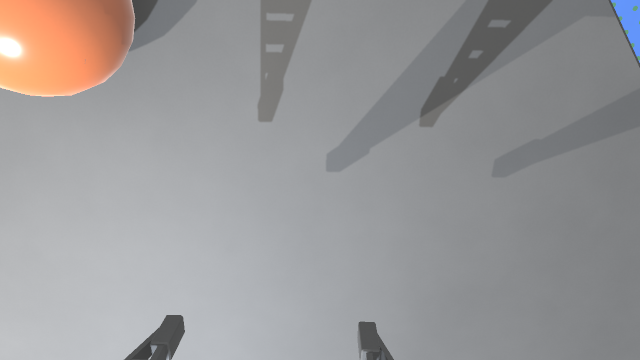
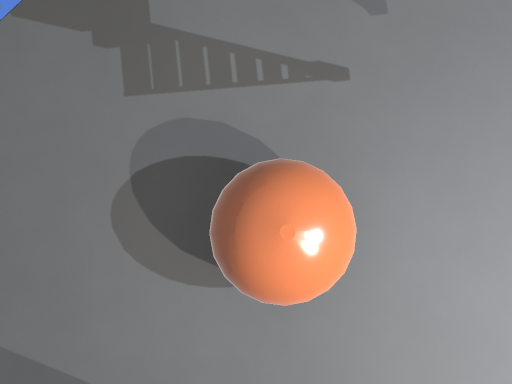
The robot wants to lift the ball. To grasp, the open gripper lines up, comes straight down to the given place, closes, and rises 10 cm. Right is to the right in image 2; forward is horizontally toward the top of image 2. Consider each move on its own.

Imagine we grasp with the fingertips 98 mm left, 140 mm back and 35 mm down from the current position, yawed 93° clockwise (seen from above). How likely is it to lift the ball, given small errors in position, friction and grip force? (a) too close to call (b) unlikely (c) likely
b

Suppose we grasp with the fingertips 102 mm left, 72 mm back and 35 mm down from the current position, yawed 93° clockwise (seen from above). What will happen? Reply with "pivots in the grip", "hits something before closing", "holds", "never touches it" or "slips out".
slips out
